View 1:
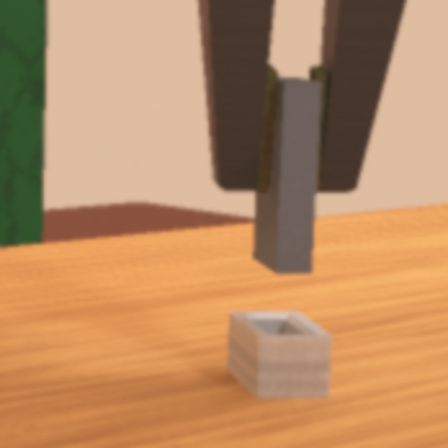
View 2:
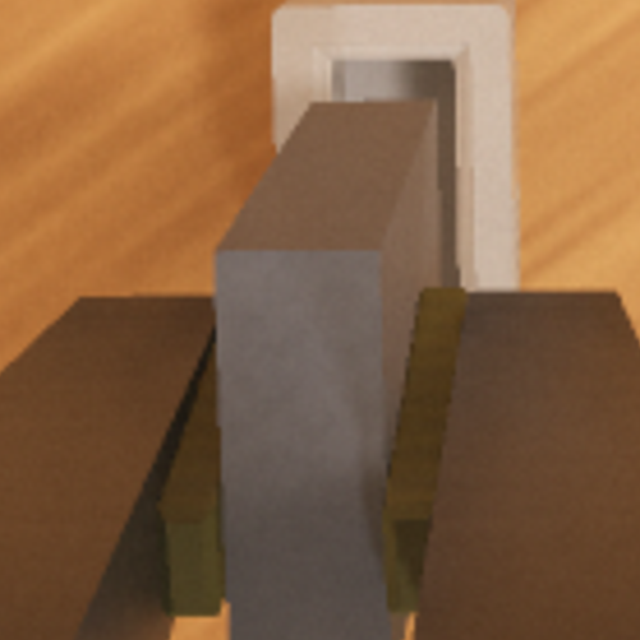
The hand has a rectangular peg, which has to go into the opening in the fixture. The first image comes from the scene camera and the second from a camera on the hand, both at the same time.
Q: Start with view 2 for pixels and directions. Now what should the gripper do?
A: It's lined up and straight, so guide it straight in.
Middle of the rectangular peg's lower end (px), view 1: (281, 266)
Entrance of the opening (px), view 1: (279, 323)
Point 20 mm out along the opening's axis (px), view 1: (284, 211)
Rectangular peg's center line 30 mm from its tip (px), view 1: (289, 95)
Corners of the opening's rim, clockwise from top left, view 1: (248, 314), (285, 314), (311, 333), (271, 333)
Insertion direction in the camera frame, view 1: [-0.03, 0.98, 0.19]
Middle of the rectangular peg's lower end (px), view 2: (378, 273)
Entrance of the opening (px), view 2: (395, 226)
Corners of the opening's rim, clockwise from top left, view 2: (328, 61), (453, 60), (460, 387), (338, 388)
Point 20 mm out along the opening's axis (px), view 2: (361, 320)
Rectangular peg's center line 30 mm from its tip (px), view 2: (312, 455)
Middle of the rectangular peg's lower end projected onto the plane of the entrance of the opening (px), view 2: (395, 228)
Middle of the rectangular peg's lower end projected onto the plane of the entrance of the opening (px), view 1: (279, 323)
